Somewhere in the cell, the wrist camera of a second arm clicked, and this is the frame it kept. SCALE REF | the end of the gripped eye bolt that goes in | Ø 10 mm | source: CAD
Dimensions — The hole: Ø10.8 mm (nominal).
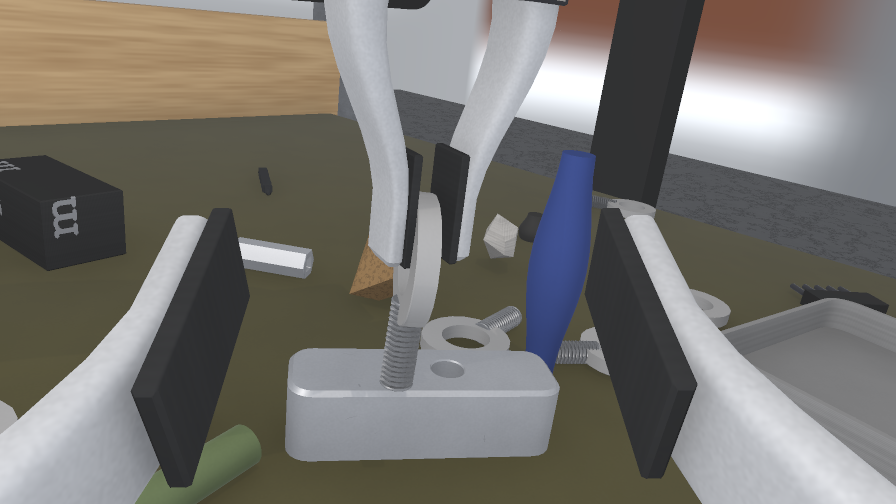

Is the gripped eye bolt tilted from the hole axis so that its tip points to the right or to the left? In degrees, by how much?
Left, 2°
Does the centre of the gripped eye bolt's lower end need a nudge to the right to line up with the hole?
Yes
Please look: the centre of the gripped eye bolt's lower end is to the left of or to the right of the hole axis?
Left
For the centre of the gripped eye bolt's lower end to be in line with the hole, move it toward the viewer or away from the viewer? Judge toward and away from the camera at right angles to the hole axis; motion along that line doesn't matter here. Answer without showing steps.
Away
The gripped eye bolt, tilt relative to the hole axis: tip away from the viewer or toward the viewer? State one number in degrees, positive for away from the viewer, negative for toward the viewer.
-1
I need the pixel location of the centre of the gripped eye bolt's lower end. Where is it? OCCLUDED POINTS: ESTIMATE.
[395, 383]
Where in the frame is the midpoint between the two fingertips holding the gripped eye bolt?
[418, 256]
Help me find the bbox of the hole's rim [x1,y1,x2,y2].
[431, 360, 464, 377]
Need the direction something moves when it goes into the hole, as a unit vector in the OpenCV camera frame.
[-0.12, 0.93, 0.34]
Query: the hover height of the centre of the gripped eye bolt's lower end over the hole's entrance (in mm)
5.5 mm
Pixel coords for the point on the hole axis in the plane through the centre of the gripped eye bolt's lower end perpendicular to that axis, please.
[449, 353]
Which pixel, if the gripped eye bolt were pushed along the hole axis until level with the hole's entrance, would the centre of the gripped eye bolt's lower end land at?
[394, 399]
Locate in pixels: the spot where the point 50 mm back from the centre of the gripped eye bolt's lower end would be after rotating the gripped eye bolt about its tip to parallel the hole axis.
[413, 220]
